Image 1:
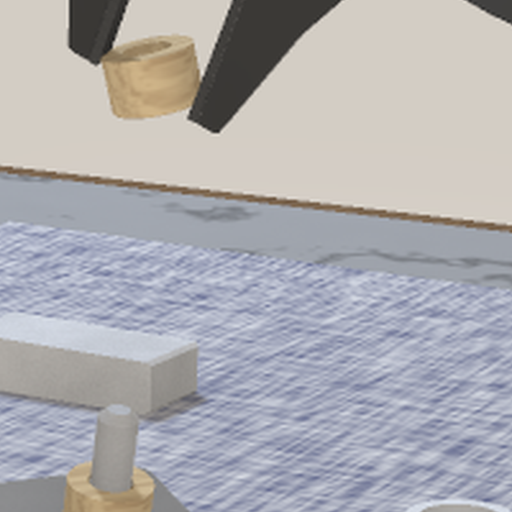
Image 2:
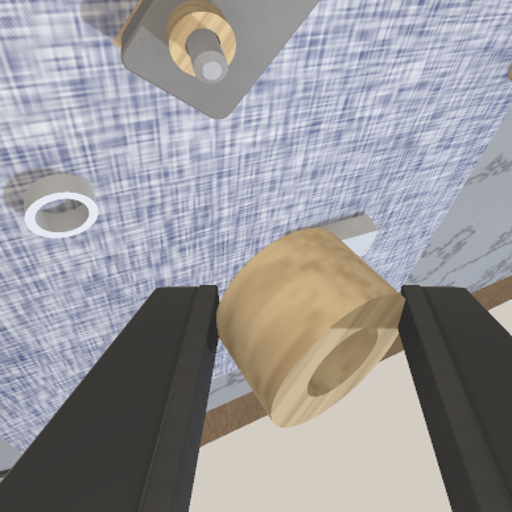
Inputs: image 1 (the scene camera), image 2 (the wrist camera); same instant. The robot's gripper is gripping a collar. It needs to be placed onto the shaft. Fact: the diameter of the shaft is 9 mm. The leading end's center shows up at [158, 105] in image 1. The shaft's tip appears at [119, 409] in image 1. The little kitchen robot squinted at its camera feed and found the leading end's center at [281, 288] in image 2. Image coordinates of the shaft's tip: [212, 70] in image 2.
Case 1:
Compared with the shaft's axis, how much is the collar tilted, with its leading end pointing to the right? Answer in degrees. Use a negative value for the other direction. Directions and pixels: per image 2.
-19
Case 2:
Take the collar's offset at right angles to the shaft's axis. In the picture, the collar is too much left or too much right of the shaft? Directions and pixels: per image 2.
Too much left
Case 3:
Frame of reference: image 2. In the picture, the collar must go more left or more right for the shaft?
More right
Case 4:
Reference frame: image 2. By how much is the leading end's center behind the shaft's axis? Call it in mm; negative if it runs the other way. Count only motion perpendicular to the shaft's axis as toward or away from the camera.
-2
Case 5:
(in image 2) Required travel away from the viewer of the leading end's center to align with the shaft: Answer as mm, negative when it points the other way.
2
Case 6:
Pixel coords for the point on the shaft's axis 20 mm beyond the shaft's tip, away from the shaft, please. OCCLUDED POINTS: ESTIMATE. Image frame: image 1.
[129, 325]
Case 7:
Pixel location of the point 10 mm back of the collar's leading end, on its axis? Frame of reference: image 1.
[148, 57]
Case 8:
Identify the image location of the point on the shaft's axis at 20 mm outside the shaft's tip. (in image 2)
[225, 108]
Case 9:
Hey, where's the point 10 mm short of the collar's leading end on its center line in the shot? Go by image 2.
[333, 349]
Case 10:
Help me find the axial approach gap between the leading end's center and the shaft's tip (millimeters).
70 mm
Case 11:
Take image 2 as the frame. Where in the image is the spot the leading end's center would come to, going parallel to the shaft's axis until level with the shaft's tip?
[206, 65]
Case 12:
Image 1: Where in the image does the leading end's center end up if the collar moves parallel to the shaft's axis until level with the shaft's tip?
[121, 414]
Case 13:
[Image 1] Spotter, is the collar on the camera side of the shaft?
Yes
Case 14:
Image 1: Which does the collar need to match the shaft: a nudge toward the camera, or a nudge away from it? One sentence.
It needs a nudge away from the camera.
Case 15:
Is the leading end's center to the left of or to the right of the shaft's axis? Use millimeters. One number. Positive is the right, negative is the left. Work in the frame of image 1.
1
